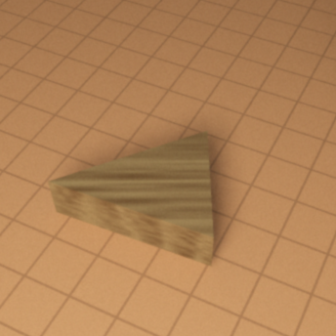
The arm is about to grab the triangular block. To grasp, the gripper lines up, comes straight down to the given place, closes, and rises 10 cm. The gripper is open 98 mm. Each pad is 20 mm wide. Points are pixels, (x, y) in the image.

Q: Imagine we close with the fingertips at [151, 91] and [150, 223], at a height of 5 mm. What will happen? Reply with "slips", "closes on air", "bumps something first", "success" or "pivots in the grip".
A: bumps something first
